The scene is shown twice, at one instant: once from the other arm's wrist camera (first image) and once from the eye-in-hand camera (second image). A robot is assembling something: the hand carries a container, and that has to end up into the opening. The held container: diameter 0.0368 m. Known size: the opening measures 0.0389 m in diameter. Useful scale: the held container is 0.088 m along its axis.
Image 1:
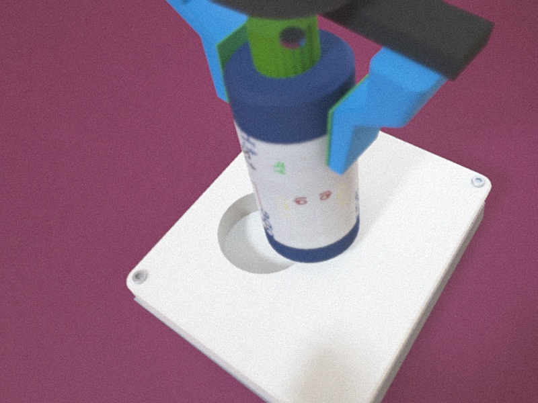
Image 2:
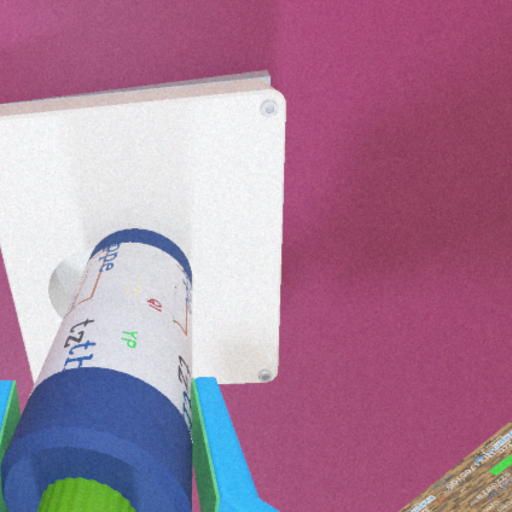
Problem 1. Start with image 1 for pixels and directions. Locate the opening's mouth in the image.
(265, 229)

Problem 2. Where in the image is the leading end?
(312, 226)

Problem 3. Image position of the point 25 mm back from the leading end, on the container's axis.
(305, 183)

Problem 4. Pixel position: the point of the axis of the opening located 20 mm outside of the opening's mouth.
(259, 202)

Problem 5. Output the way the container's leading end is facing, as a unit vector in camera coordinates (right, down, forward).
[0.16, 0.65, 0.74]

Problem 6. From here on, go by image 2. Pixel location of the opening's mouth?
(100, 293)

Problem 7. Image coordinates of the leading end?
(139, 272)

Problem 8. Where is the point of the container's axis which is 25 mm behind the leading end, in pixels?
(129, 321)

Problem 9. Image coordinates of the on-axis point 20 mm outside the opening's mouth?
(95, 335)

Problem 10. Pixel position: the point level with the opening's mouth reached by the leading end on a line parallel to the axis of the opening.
(139, 267)

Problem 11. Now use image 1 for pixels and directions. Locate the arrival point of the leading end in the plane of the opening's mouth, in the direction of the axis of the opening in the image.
(312, 229)

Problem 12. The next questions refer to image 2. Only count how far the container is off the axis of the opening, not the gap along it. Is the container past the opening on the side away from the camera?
No

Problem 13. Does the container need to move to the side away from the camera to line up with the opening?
Yes

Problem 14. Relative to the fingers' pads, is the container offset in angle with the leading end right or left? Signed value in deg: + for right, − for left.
11

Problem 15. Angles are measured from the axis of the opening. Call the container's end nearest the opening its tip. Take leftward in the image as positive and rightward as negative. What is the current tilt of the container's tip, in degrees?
-8°

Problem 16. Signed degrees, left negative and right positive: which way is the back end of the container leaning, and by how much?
-8°

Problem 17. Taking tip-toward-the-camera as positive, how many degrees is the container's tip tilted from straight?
-2 degrees

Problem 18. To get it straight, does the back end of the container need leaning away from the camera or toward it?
Away from the camera

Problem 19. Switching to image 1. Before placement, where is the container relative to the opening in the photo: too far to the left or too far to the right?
It's too far to the right.

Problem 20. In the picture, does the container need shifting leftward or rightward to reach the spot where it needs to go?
It needs shifting leftward.
